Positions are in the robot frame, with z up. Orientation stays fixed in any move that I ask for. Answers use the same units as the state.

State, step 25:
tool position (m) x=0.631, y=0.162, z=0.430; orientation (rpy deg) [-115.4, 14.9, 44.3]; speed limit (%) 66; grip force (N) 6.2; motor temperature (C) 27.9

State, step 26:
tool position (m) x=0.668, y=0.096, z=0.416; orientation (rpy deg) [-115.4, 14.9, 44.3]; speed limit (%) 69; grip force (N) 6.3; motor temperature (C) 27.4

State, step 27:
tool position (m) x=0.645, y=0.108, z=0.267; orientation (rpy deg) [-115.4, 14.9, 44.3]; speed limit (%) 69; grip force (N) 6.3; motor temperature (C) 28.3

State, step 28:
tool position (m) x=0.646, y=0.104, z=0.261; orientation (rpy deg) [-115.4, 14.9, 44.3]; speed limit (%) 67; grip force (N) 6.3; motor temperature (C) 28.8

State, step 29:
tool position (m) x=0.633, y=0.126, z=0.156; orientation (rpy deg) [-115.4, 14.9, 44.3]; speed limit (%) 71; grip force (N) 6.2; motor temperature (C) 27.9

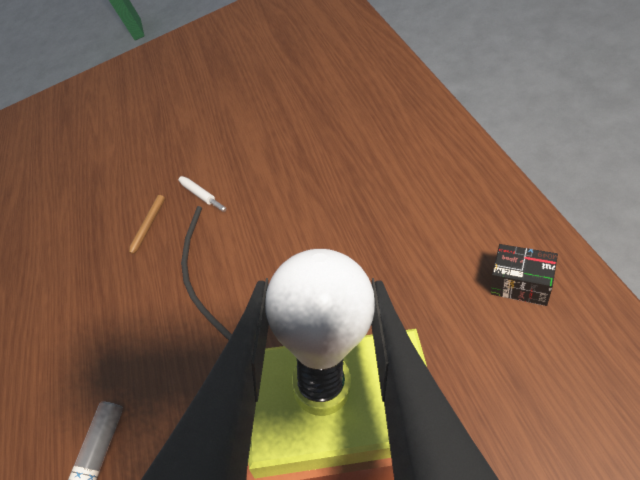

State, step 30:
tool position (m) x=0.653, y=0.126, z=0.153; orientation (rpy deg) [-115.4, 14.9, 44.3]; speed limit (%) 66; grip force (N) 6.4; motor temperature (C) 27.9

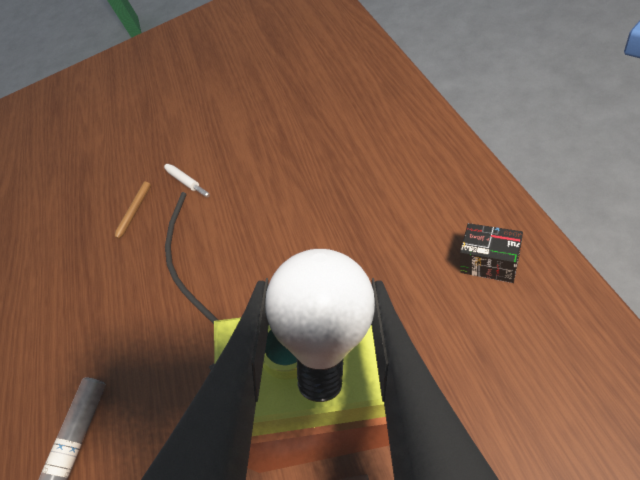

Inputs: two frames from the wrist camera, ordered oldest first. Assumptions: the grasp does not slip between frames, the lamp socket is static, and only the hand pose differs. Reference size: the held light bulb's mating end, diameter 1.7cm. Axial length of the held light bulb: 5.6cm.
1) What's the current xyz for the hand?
x=0.653, y=0.126, z=0.153

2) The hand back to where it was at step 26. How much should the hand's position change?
x=0.015, y=-0.030, z=0.263
